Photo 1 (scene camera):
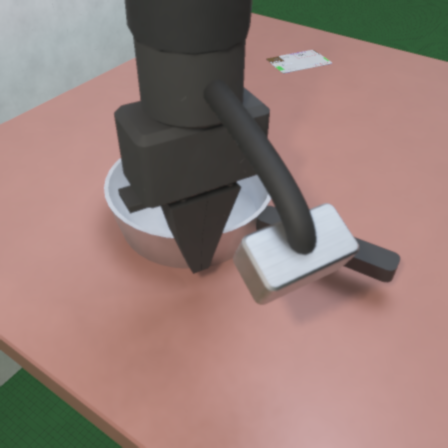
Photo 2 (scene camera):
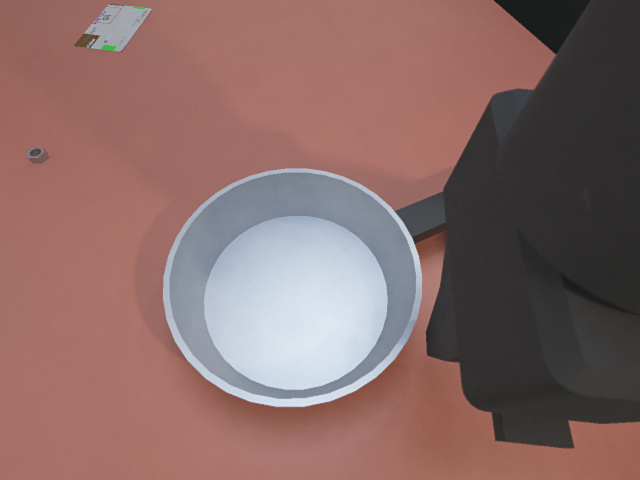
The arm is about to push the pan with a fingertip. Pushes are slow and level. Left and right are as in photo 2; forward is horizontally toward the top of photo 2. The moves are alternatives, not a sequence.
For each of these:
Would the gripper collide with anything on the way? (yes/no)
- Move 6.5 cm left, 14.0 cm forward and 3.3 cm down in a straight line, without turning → yes
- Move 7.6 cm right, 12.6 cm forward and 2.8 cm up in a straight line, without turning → no
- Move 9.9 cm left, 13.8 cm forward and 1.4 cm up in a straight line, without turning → yes
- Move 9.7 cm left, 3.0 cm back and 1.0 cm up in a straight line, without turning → yes
